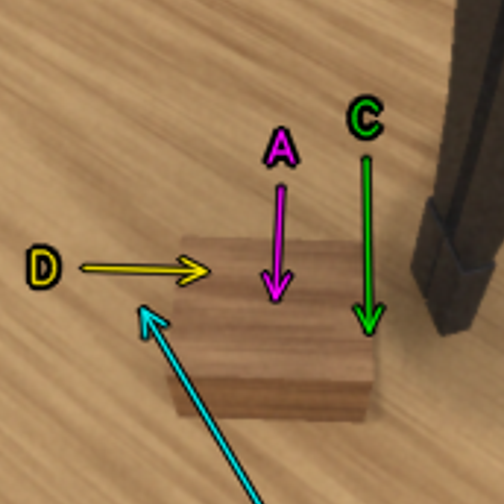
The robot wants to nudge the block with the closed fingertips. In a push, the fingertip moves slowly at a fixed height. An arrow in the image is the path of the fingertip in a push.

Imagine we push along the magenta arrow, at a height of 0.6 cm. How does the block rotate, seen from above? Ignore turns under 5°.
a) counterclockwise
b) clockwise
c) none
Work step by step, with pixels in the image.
The push goes from (281, 187) to (275, 298).
In the image, it goes mostly down.
The center of mass is at (273, 330). Projected to the push's height, it's at (273, 341).
The push's line passes through the center of mass.
Pushing down, through the center of mass, slides it with almost no turn.
Answer: c
